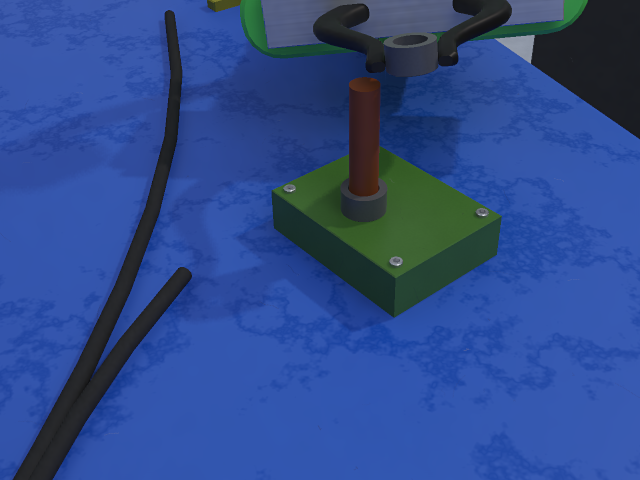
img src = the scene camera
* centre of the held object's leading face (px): (412, 68)
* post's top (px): (364, 84)
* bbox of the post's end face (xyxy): [348, 77, 380, 92]
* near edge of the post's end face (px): (364, 92)
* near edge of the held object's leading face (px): (412, 77)
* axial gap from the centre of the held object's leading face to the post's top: 7 mm
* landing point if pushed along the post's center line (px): (411, 87)

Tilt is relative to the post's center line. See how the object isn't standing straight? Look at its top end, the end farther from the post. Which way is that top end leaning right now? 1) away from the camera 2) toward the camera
1

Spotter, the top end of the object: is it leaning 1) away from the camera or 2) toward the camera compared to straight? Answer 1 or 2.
1

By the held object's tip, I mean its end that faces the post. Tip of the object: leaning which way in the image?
Right

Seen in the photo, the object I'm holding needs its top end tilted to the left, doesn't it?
No

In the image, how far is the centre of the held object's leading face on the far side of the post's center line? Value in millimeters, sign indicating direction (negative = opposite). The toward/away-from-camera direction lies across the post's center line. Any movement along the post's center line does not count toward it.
-2
